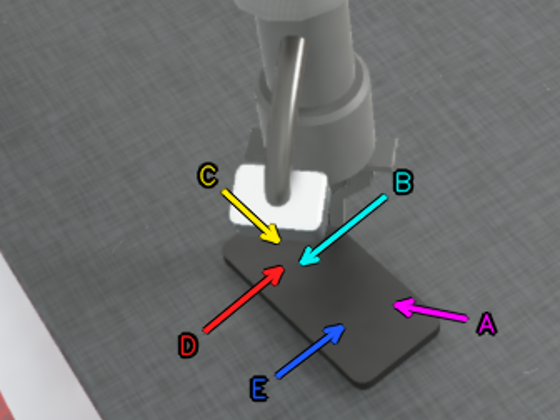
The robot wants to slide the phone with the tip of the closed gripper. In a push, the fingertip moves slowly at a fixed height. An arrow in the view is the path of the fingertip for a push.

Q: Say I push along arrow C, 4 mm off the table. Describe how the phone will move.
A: It slides along with almost no turn.
